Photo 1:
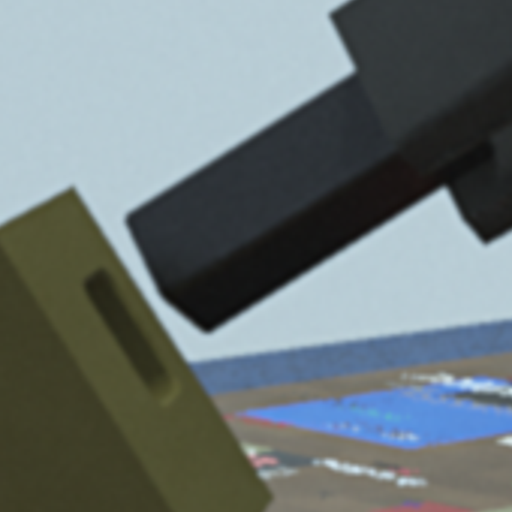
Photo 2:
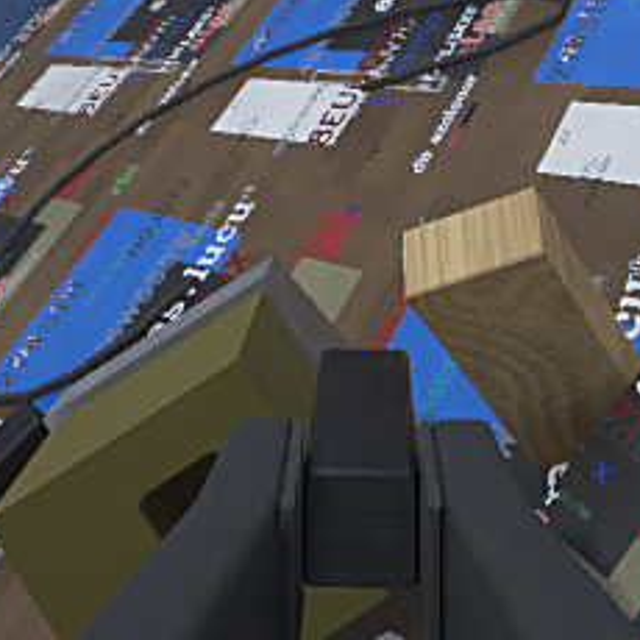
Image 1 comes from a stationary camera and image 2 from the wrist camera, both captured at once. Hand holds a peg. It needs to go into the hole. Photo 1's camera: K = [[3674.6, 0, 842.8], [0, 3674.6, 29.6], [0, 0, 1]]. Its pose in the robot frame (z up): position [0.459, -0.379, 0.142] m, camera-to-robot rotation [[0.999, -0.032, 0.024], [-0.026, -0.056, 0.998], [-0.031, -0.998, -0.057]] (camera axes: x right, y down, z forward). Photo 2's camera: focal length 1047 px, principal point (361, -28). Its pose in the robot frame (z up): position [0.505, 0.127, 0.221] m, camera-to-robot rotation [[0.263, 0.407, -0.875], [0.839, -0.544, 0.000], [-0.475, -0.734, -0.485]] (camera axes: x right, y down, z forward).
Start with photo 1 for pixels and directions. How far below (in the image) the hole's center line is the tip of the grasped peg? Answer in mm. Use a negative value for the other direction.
-4.2

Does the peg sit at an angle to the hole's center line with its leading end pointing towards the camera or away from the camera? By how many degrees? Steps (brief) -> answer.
If it were straight, the peg would be seen about 79° from end-on
It's seen about 79° from end-on
Its rear end leans 79 - 79 = 0°
Answer: 0°

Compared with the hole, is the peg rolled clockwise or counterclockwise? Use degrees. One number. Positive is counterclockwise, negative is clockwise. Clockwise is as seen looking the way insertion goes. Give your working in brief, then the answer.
Across its leading end, its midline runs from (144, 237) to (182, 317)
Matched to the hole, that would run from (135, 233) to (191, 320)
So it's rolled about 33° clockwise
Answer: -33

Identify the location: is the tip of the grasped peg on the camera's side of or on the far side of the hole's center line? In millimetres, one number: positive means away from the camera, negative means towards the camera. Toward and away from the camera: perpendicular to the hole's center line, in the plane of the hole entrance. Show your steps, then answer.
Photo 1: leading end at (163, 277), hole at (132, 336)
Photo 2: leading end at (364, 391), hole at (205, 518)
Let g be the gap along the axis, d the offset away from photo 1's camera, and s the offset downward in photo 1
s ≈ -4.2 mm
In photo 1 it looks 7.2 mm out along the axis: 0.98 g + 0.21 d = 7.2
In photo 2 it looks -24.7 mm out along the axis: 0.46 g - 0.67 d + 0.58 s = -24.7
Solving: g = 0.2 mm, d = 33.4 mm
Answer: 33.4
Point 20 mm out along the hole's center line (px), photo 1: (275, 246)
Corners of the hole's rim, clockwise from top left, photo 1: (82, 286), (107, 268), (181, 384), (159, 406)
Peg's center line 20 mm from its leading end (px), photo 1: (295, 194)
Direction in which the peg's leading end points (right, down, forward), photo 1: [-0.85, 0.53, 0.01]
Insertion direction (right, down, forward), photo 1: [-0.85, 0.53, 0.01]
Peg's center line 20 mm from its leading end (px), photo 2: (363, 444)
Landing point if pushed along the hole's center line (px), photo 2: (364, 391)
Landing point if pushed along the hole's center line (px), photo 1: (162, 277)
